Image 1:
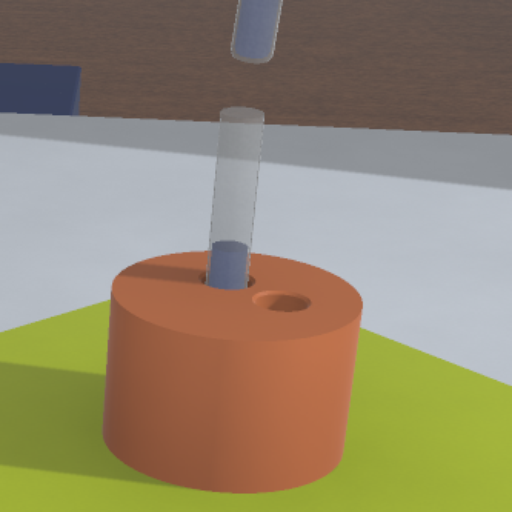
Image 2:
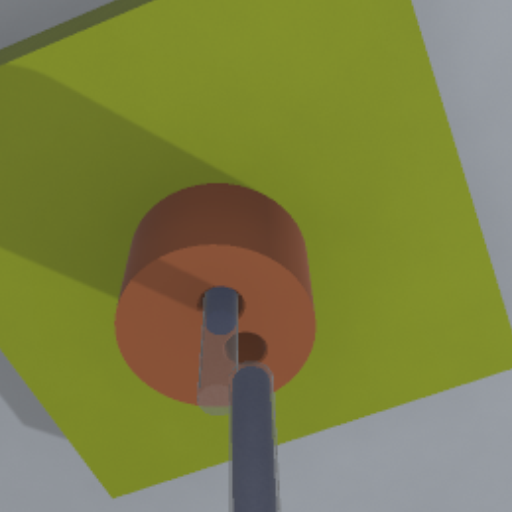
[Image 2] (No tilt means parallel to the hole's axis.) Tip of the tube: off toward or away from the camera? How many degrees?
Toward, 8°
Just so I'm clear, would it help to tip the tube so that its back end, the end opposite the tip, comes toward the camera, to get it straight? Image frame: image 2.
Yes
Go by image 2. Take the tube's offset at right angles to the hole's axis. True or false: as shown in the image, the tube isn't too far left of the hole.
True
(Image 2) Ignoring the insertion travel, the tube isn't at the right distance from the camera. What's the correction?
Move it farther from the camera.
